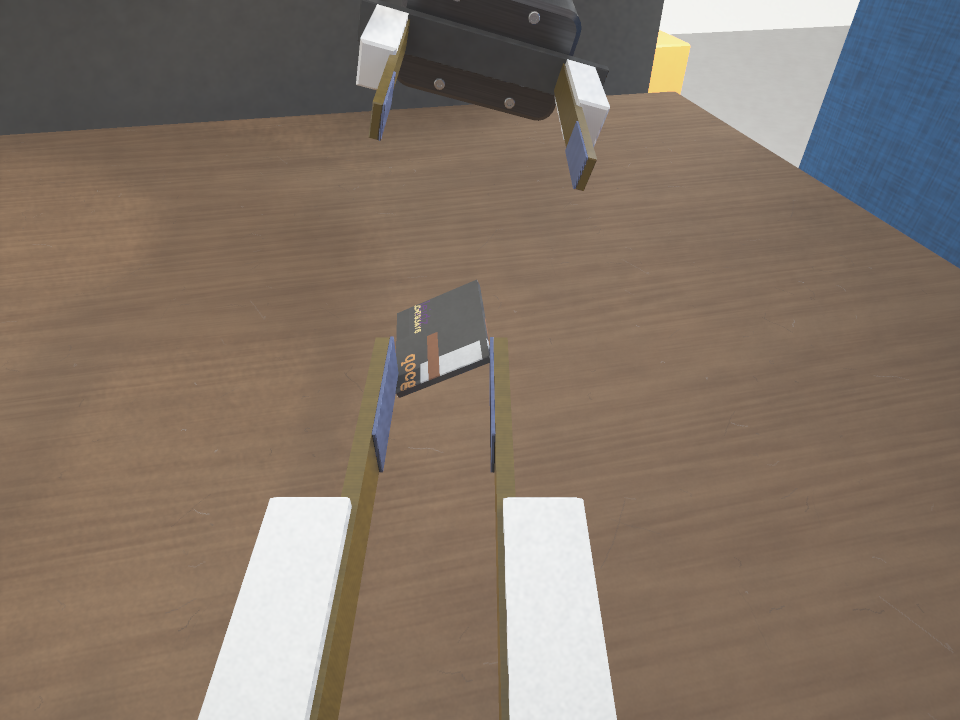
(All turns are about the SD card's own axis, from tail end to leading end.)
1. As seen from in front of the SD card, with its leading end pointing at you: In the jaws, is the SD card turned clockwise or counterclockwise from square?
clockwise
